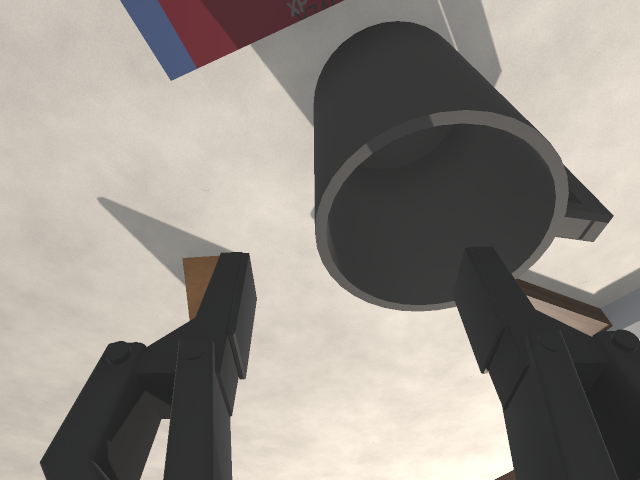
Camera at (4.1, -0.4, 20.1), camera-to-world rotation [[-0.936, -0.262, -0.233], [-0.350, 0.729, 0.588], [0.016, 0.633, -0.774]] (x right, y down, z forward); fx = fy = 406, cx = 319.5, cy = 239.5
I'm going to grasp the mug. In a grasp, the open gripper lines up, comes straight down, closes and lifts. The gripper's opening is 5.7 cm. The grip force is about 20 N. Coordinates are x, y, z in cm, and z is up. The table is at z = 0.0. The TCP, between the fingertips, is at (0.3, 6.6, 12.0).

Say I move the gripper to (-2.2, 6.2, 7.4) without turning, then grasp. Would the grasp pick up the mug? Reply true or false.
false
